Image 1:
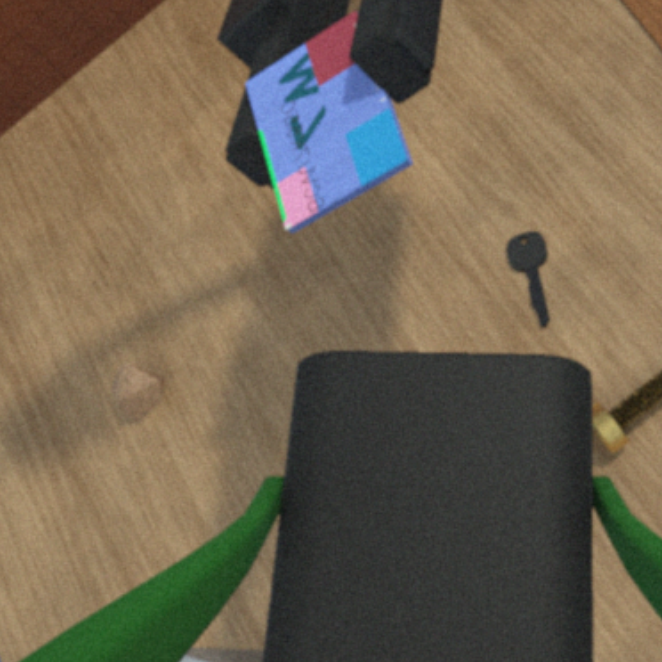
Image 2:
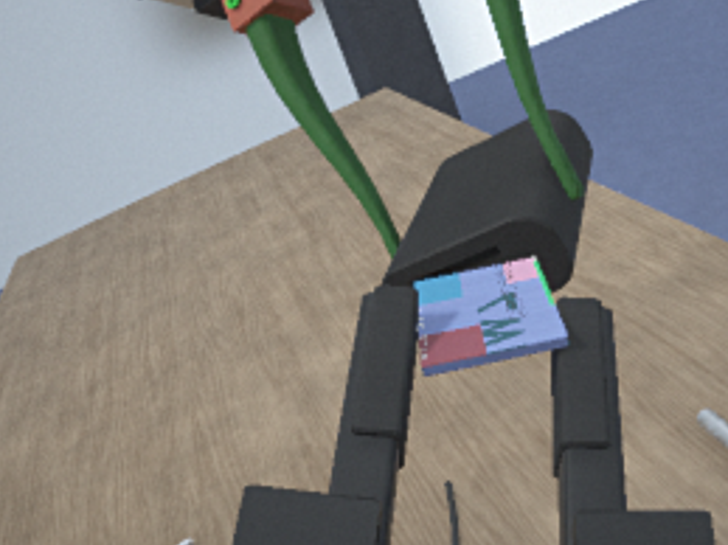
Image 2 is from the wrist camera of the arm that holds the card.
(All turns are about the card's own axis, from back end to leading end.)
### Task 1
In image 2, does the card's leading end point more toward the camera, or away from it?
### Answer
away
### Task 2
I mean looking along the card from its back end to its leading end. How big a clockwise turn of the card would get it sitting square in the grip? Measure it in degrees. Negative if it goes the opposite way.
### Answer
+14
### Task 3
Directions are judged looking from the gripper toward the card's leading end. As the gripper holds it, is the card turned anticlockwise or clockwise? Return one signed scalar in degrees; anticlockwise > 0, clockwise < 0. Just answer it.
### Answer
+14
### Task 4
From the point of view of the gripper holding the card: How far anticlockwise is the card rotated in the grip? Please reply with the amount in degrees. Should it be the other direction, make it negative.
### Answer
+14
